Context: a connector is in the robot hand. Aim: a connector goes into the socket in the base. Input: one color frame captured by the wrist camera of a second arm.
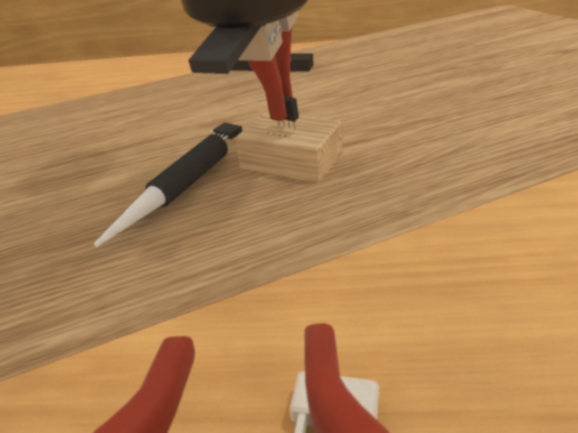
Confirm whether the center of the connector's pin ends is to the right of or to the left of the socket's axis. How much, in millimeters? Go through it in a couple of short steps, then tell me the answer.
Tip at (287, 126), socket at (276, 134)
Gap along the axis ≈ 2.6 mm
Pushed straight in, it lands at (287, 130)
Its miss has a component of 11.1 px to the right
Scale that way ≈ 1.79 px/mm
Offset = 11.1 / 1.79 = 6.2 mm
Answer: 6.2 mm right

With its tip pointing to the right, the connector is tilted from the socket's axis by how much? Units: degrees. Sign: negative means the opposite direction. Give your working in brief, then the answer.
Tip at (287, 126)
10 mm back along its center line: (284, 111)
If it were straight, that would be at (285, 109)
The difference has a component of 1.1 px to the left
At about 1.83 px/mm, that's 1.1 / 1.83 = 0.6 mm
Its top leans asin(0.6 / 10) = 3° that way, so its tip points to the right
Answer: 3

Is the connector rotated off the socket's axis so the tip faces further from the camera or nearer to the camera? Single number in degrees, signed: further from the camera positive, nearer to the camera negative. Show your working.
If it were straight, the connector would be seen about 65° from end-on
It's seen about 55° from end-on
Its top leans 65 - 55 = 10° nearer to the camera, so its tip points further from the camera
Answer: 10
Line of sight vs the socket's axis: 64 deg
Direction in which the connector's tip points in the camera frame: [0.13, 0.69, 0.71]
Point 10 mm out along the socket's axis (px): (274, 117)
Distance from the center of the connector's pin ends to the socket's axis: 7.0 mm
